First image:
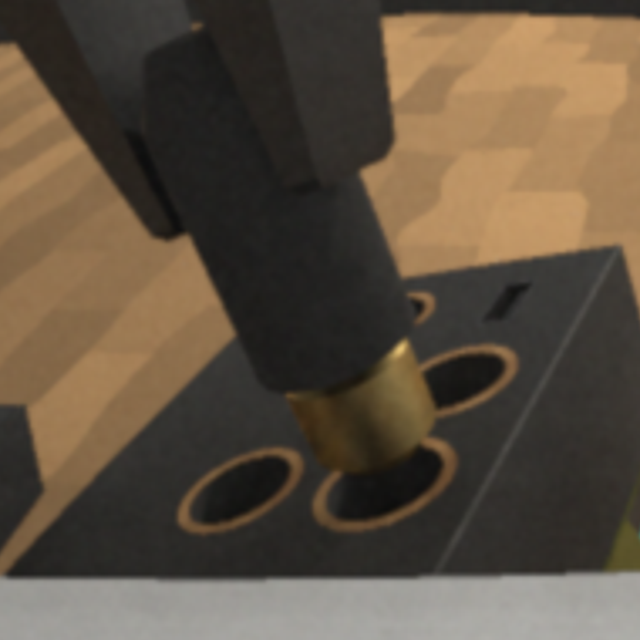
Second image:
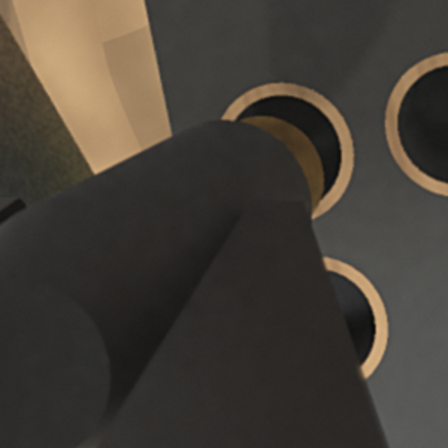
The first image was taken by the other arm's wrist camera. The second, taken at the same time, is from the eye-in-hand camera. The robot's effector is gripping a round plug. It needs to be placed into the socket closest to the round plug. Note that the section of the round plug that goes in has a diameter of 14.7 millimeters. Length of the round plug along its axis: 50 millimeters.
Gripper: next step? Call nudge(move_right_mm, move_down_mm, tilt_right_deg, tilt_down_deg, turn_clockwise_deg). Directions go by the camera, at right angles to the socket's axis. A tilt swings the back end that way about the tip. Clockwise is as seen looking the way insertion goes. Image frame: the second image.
nudge(0.6, -1.3, 1, 2, 0)
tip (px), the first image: (381, 447)
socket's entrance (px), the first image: (383, 482)
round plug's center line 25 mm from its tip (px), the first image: (296, 255)
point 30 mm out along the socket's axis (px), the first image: (282, 250)
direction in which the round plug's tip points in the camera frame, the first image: [0.30, 0.79, 0.53]
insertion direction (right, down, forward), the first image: [0.30, 0.81, 0.50]
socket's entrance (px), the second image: (283, 153)
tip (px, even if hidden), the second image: (268, 173)
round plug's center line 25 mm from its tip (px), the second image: (183, 242)
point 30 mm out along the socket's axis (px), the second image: (191, 240)
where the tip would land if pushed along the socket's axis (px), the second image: (278, 164)
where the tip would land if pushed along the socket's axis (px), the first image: (394, 475)
